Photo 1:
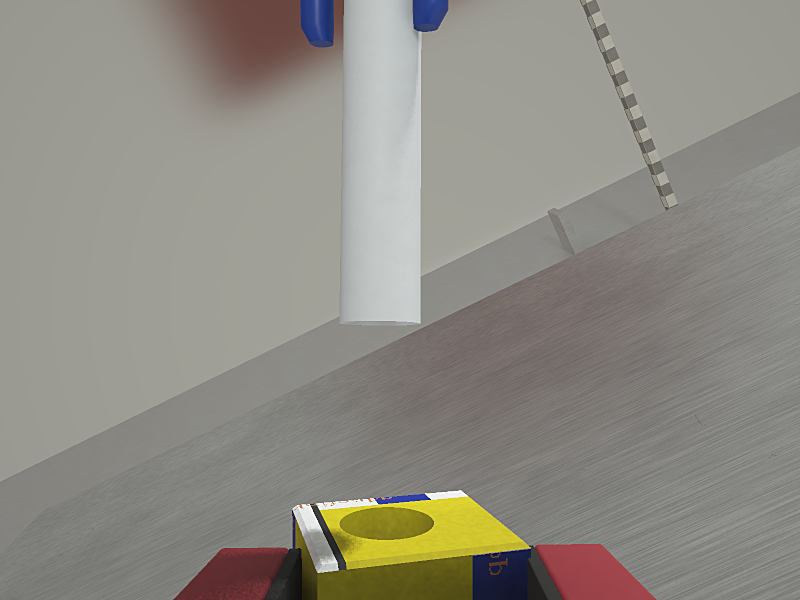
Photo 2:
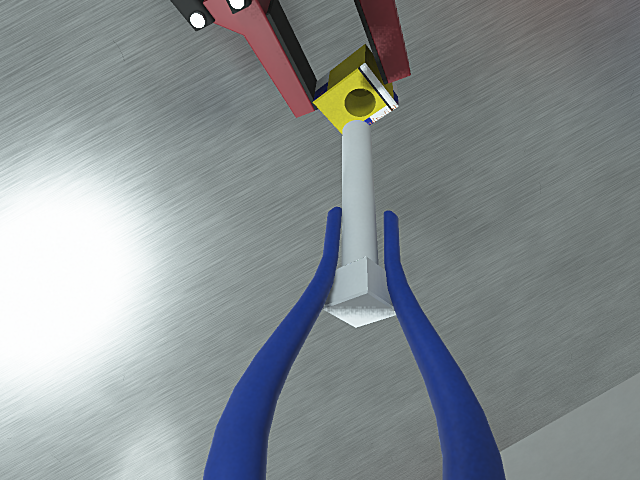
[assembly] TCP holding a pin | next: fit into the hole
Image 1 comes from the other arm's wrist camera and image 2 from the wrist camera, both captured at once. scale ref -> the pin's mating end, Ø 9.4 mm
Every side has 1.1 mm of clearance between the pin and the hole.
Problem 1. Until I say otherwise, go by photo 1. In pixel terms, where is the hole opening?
(386, 522)

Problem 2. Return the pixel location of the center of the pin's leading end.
(379, 323)

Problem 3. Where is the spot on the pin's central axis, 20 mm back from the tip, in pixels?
(381, 155)

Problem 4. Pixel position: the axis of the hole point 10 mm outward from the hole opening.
(386, 441)

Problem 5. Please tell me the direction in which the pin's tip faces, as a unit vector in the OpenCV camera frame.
[-0.01, 1.00, -0.09]

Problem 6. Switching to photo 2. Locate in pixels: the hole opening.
(360, 103)

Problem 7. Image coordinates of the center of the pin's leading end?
(356, 131)

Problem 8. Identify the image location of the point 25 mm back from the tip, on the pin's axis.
(358, 188)

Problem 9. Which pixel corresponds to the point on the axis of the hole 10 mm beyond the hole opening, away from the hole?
(359, 117)

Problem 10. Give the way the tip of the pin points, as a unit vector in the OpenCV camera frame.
[0.03, -0.81, 0.59]

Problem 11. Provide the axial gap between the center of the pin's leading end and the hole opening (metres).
0.0247

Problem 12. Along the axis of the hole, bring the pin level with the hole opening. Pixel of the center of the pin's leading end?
(358, 93)

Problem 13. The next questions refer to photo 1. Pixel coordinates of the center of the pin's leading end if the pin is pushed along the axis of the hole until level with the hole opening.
(380, 534)

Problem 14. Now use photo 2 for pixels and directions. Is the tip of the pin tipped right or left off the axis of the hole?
Left

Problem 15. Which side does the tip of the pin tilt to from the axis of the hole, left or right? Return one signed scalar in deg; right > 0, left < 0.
-2

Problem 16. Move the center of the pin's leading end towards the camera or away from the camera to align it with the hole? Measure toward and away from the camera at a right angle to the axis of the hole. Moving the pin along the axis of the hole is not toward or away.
Away

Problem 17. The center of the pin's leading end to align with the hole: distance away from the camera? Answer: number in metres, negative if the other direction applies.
0.0039

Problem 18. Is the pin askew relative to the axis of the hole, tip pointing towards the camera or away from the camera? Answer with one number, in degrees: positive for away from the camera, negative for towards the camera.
-6

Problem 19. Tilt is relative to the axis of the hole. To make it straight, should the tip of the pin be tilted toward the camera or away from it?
The tip should be tilted 6° away from the camera.
